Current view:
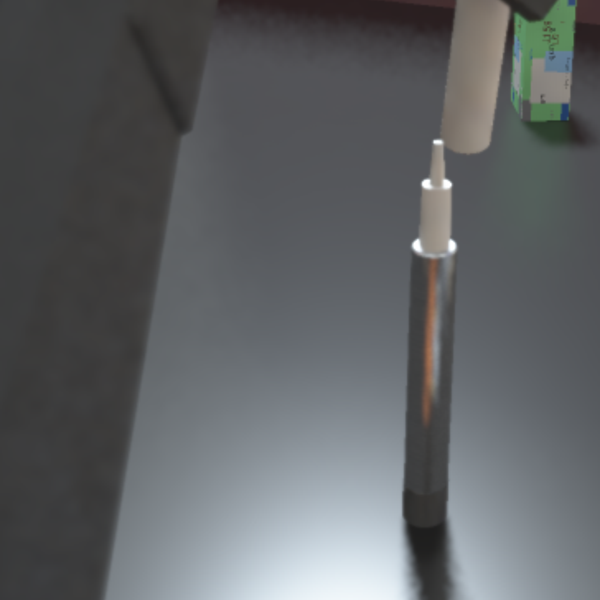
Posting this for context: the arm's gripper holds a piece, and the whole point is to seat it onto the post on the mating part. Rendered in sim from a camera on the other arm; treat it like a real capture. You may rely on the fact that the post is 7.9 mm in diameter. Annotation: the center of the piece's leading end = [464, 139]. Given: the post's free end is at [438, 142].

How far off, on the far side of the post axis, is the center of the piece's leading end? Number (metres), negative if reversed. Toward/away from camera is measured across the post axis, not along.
-0.0233
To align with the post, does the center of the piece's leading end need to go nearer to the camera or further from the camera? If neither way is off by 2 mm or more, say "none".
Further
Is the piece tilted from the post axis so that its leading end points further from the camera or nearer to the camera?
Further
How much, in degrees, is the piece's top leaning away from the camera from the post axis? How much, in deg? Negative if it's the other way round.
-17
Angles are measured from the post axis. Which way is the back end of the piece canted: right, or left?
It's canted right.
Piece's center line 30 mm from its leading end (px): [480, 25]
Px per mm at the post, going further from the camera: 1.4
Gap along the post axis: 0.0091 m
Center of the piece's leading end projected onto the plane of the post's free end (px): [463, 177]
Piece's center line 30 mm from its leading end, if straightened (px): [470, 9]
